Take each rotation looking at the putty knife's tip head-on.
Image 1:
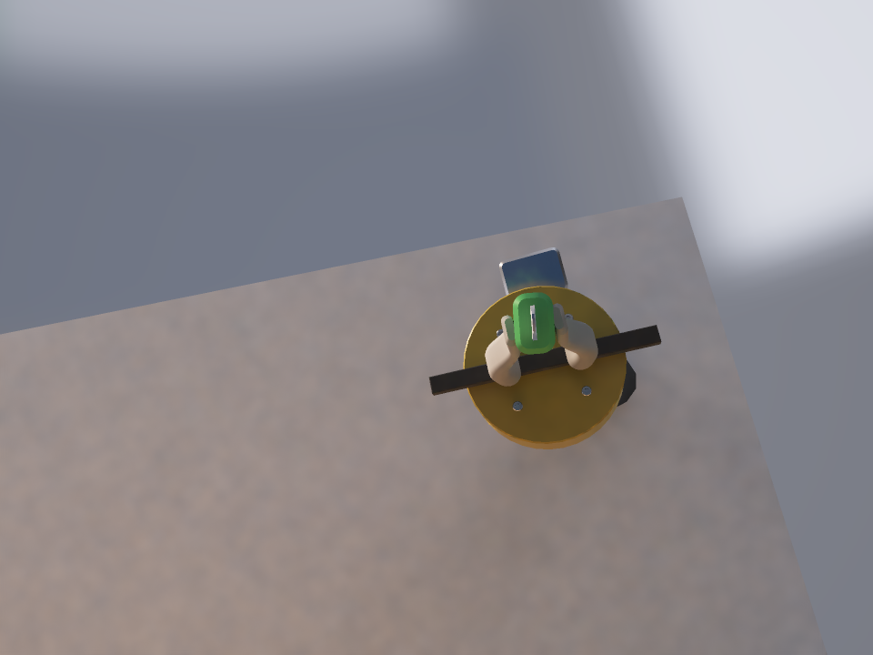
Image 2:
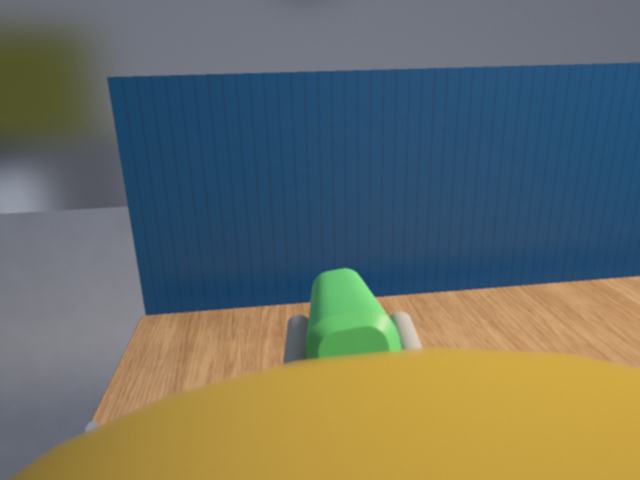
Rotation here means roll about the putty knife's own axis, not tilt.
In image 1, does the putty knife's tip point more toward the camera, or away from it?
Toward
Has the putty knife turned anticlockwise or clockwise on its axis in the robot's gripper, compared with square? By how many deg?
Clockwise, 9.0 degrees
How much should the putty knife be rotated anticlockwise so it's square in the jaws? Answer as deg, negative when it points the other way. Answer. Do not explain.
9.0
